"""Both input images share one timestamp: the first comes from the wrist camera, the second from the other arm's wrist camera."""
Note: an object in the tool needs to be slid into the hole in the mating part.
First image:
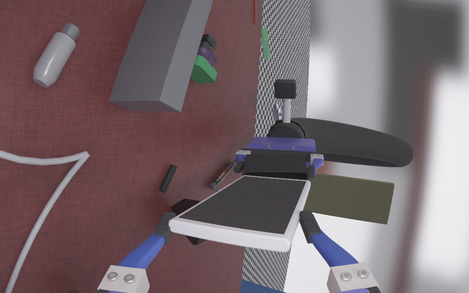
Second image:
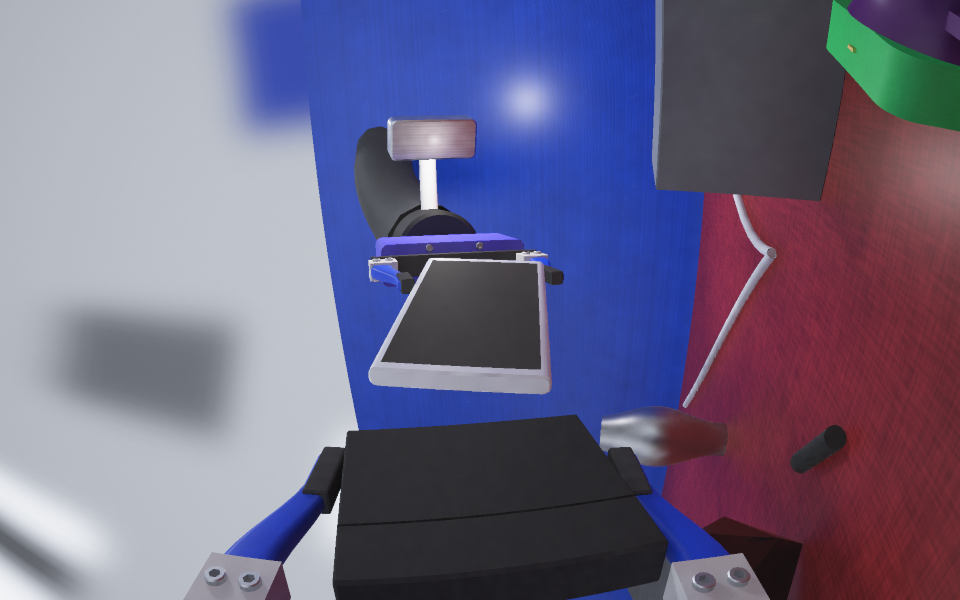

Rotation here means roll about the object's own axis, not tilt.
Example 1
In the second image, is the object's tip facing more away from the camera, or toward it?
Toward
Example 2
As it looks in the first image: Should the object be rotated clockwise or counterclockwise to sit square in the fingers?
Counterclockwise
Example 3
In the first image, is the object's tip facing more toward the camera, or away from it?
Away
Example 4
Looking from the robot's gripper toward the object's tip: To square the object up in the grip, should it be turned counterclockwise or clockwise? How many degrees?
Counterclockwise, 2 degrees
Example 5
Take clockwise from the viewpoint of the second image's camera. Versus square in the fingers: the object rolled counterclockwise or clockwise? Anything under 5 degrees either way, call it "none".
none
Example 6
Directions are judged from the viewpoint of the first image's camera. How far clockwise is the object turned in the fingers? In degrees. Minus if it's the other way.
2
